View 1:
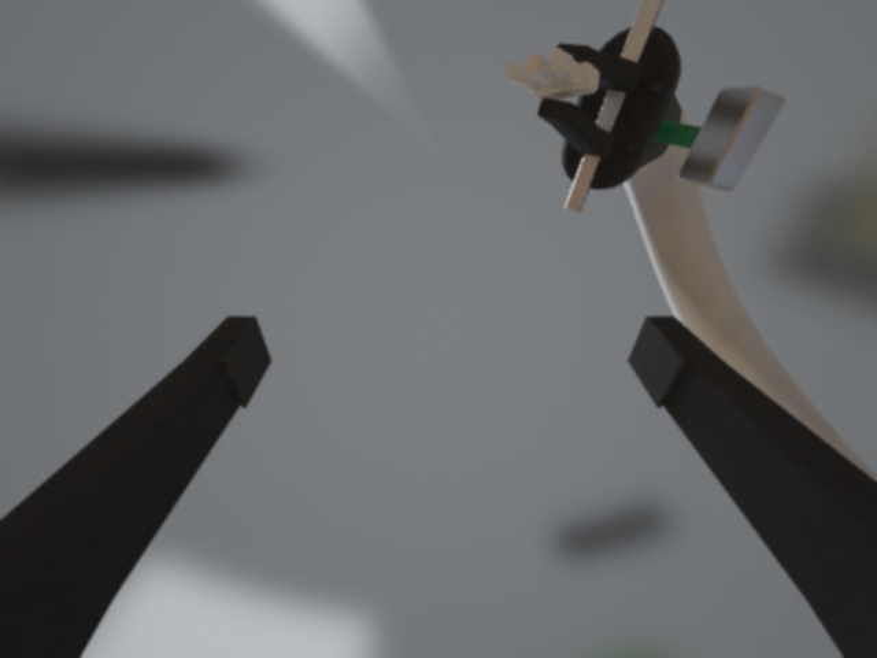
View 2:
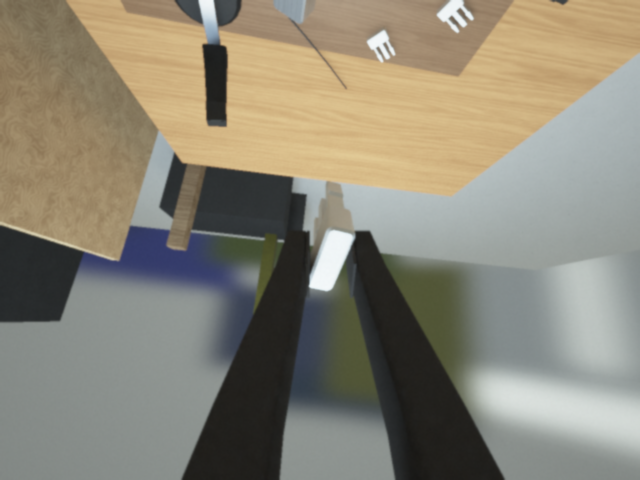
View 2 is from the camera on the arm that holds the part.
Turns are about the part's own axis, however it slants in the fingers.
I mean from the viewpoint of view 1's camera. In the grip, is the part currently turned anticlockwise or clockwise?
anticlockwise
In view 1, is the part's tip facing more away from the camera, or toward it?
toward
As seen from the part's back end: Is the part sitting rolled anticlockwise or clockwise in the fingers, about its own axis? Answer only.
clockwise
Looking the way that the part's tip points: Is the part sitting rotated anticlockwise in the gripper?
no
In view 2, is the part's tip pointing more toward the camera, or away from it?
away
